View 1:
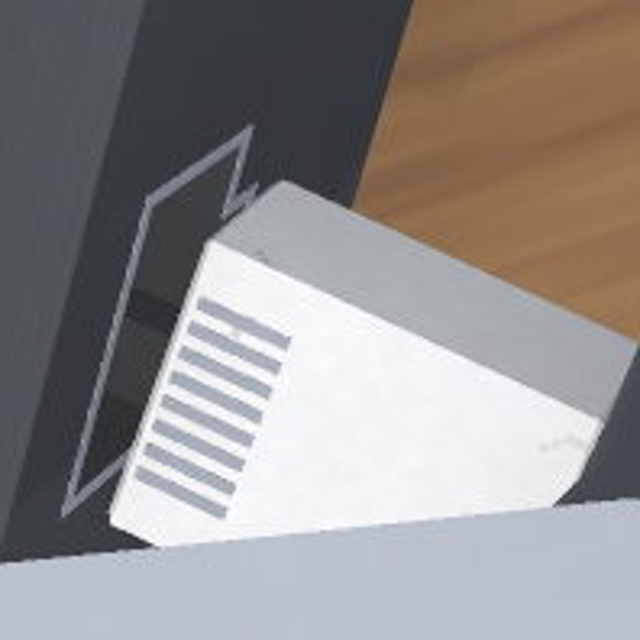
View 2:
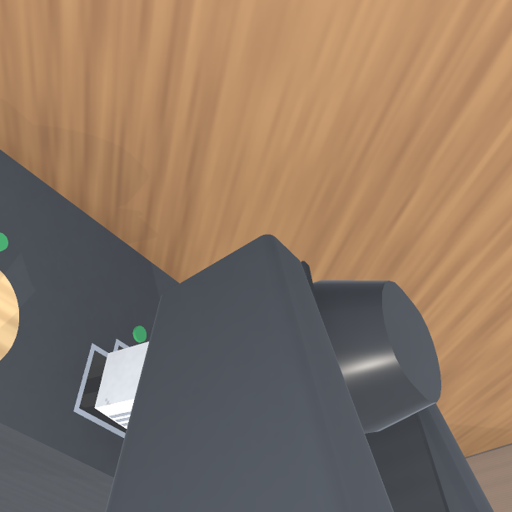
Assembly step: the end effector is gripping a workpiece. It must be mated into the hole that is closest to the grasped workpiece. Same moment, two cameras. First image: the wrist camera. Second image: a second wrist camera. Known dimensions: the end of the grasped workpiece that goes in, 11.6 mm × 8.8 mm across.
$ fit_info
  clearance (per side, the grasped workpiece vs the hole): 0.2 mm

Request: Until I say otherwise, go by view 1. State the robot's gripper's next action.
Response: Tilt the workpiece's back end 5 degrees to the near side, pivoting on its tip. Twist it 2 degrees counterclockwise, as seen from its back end. Shift the workpiece 0.6 mm to the far side. Then push it straight in.
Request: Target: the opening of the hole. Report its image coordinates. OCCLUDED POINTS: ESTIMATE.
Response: [158, 317]
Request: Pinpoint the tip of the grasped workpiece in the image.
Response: [192, 345]
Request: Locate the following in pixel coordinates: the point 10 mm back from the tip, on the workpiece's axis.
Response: [443, 463]
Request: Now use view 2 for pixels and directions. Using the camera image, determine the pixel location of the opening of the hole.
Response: [123, 399]
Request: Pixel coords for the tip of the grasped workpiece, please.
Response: [133, 403]
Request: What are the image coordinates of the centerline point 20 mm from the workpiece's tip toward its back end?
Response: [284, 369]
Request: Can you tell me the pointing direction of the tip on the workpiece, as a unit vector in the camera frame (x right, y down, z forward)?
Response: [-0.78, 0.34, 0.53]
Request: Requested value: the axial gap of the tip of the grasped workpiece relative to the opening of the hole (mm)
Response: 1.8
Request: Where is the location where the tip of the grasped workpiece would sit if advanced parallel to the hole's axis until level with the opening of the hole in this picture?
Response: [123, 405]
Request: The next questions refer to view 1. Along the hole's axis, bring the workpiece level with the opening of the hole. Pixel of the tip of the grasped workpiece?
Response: [148, 326]
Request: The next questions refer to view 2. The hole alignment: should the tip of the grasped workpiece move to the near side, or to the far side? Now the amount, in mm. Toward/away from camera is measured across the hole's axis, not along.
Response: 0.3 mm to the far side
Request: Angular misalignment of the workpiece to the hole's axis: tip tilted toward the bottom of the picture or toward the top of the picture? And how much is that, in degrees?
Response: 1 degree down
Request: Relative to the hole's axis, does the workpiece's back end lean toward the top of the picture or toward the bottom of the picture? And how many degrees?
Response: 1 degree up
